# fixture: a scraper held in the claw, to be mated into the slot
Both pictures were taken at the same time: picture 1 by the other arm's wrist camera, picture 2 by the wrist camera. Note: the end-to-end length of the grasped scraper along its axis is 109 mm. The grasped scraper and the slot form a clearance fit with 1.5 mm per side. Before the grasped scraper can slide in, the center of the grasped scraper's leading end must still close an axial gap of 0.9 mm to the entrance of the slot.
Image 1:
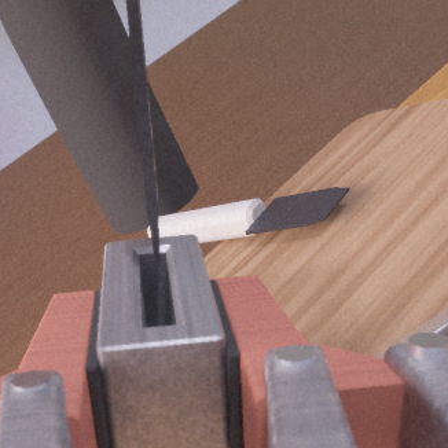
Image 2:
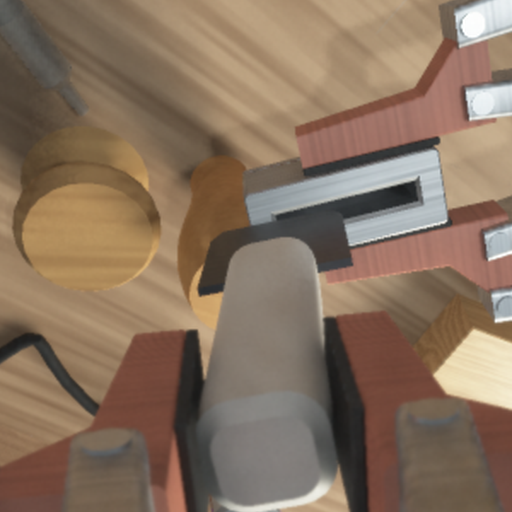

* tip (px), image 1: (157, 242)
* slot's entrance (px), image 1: (154, 281)
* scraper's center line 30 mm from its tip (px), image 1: (138, 47)
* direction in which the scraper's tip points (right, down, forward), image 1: [0.09, 0.90, 0.42]
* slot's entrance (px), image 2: (347, 209)
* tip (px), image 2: (277, 222)
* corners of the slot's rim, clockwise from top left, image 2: (275, 215), (415, 181), (419, 202), (280, 236)
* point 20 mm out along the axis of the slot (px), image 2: (359, 230)
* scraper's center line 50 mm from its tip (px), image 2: (273, 294)
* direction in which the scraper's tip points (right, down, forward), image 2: [0.02, -0.46, 0.89]
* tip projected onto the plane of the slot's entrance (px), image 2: (277, 221)
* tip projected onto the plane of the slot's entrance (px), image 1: (157, 247)
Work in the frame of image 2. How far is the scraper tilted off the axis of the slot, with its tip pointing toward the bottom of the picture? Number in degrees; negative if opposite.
-1
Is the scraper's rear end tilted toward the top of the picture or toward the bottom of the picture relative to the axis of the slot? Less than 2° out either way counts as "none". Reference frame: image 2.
none
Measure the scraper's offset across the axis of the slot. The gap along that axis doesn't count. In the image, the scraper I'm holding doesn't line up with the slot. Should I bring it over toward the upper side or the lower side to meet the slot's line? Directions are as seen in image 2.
upper
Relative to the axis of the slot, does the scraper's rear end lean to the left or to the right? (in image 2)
left
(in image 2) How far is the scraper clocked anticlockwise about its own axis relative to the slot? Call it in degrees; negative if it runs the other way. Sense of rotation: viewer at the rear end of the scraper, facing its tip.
-1
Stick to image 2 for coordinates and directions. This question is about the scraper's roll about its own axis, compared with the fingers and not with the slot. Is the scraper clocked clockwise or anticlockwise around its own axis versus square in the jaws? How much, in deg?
anticlockwise, 7°
